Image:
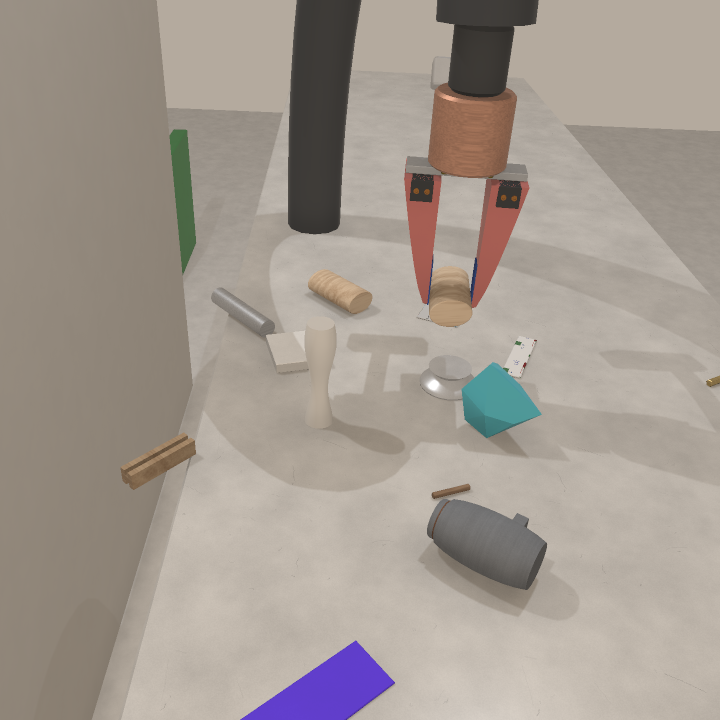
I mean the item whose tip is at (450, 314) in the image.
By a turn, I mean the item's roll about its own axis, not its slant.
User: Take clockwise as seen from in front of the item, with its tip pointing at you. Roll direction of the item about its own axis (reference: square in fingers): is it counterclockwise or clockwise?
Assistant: counterclockwise

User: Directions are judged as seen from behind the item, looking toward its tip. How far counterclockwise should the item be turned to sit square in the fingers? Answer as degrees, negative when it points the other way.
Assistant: +8.6
